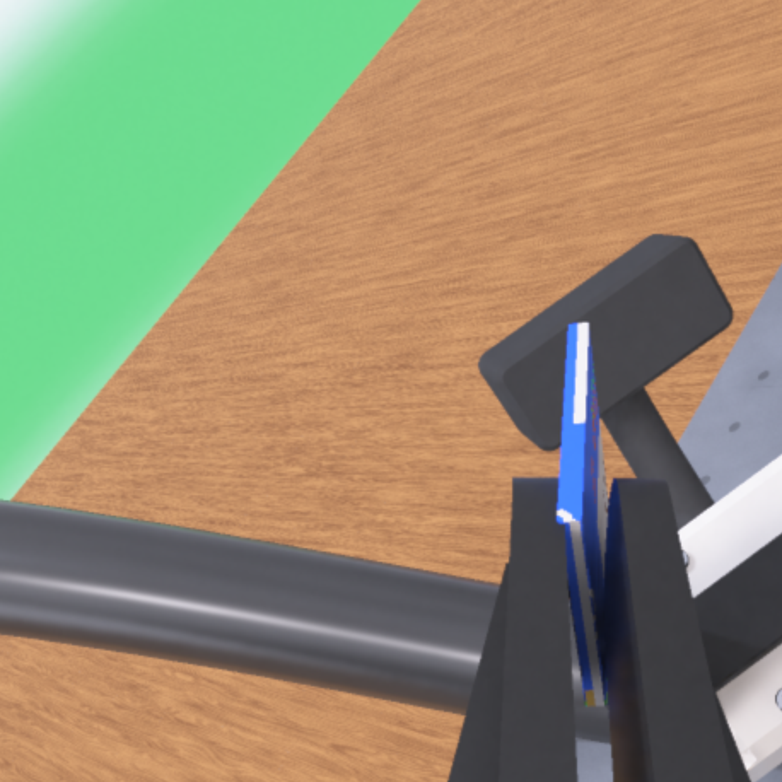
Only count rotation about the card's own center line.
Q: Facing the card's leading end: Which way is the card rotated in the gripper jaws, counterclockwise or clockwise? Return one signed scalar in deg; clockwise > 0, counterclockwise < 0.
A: +9
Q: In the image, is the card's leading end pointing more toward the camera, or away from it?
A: Away
